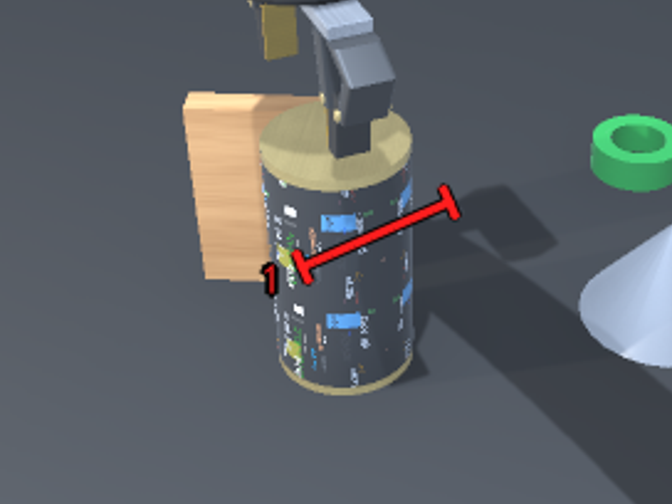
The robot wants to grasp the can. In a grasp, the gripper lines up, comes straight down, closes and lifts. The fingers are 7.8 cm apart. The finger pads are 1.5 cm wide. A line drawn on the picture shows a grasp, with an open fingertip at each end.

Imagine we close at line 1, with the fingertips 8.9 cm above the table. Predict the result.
It slips out as the fingers close.
